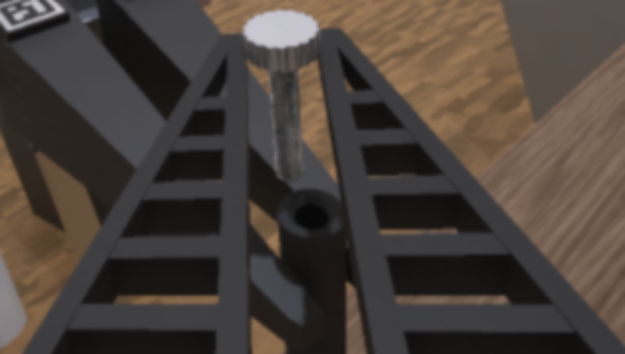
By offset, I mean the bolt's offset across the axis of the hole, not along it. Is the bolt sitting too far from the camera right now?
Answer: Yes

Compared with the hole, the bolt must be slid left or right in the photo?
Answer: Right
